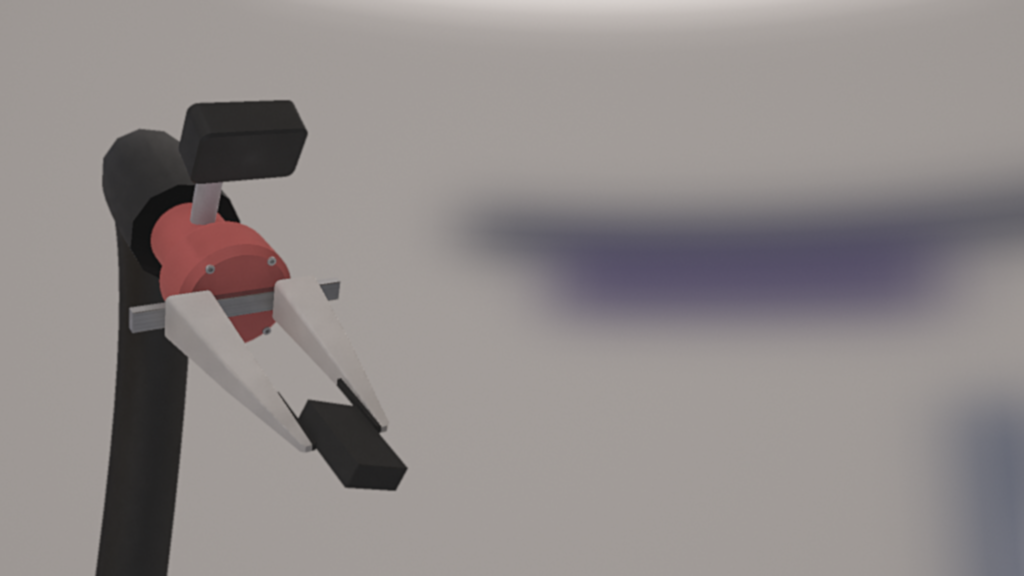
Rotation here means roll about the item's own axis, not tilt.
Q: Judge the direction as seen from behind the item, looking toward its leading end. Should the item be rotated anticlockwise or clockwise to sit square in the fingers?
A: Clockwise

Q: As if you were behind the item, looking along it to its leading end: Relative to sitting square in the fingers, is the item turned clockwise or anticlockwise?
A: Anticlockwise

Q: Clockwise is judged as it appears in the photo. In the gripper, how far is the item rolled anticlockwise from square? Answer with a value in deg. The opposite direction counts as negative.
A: -23
